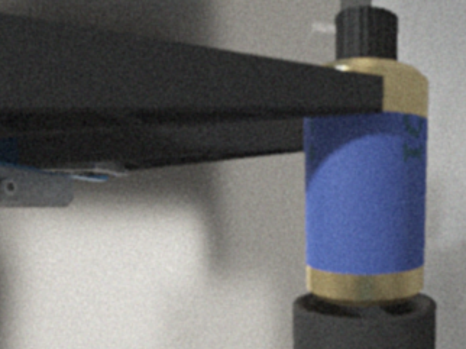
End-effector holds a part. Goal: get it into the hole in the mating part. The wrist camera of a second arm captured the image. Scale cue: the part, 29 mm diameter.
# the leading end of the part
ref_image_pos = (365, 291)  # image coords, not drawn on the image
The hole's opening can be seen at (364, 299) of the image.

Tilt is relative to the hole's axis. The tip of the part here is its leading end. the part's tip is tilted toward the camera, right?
no

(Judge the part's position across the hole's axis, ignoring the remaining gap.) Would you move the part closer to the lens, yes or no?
No

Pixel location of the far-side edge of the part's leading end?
(365, 280)

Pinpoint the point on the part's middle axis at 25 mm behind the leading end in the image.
(365, 191)

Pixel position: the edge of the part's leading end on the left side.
(315, 291)

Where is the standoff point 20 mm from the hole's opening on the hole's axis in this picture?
(364, 223)

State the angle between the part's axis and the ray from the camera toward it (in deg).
75

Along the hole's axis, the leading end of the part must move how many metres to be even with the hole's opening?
0.0031 m

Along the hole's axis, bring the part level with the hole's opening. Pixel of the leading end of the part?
(365, 303)
